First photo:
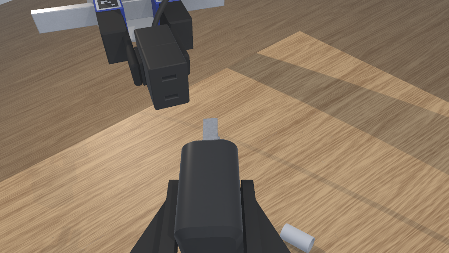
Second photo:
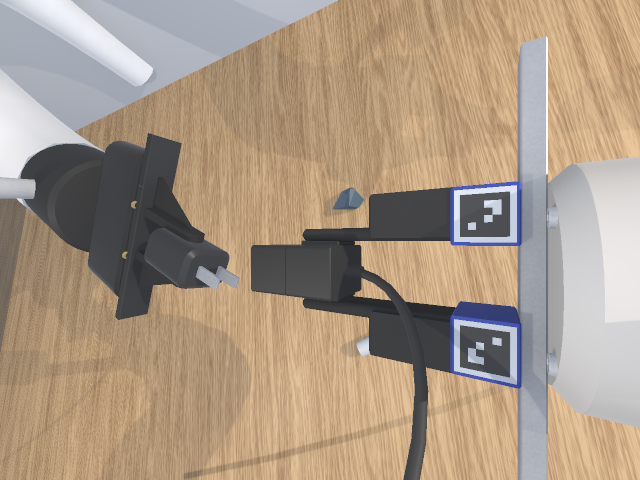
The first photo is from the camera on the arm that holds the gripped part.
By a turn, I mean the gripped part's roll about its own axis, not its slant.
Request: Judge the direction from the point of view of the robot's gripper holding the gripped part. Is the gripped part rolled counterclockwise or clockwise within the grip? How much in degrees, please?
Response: counterclockwise, 6 degrees
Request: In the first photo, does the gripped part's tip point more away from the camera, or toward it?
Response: away
